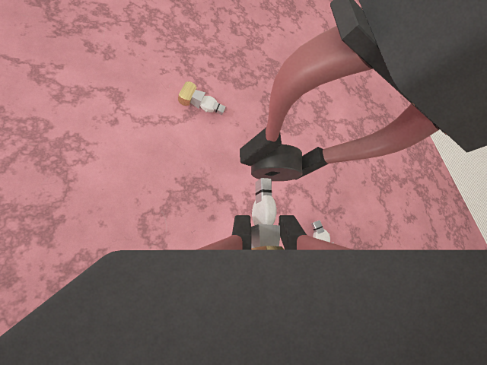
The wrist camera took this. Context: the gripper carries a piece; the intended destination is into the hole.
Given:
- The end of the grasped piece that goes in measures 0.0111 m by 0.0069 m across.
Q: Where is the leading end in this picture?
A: (262,180)
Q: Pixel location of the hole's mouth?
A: (272,173)
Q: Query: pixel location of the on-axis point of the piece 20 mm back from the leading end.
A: (263,211)
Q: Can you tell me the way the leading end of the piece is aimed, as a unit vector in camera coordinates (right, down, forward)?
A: [0.00, -0.94, 0.34]
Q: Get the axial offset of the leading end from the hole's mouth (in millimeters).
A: 8.3
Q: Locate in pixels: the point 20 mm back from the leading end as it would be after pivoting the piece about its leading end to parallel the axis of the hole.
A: (261,212)
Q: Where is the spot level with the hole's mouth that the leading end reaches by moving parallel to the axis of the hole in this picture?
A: (263,168)
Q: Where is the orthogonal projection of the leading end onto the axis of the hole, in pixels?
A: (271,185)
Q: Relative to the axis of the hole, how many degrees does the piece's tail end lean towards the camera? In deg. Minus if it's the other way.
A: 5
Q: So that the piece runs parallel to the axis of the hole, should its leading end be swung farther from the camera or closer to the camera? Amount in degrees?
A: 5° closer
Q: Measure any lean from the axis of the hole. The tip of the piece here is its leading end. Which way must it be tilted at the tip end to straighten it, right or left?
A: right
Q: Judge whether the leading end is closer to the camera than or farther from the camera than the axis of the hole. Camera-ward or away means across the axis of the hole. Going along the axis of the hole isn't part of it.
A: closer
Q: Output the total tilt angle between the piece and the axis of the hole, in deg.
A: 6
